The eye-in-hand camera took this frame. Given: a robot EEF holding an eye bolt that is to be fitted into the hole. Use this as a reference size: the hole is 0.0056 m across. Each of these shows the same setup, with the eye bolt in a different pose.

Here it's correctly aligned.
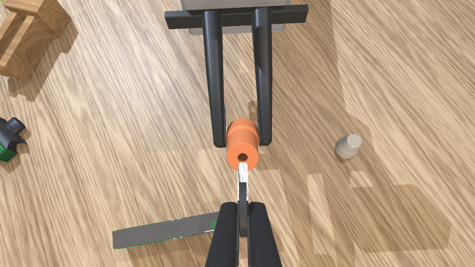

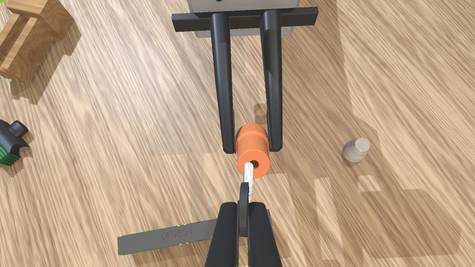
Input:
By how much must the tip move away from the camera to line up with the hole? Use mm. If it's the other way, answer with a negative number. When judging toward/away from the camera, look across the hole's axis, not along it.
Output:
1.9
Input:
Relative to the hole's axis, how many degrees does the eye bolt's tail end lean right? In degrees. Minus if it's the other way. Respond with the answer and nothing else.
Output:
-4
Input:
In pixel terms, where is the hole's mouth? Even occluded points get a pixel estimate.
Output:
[253, 164]
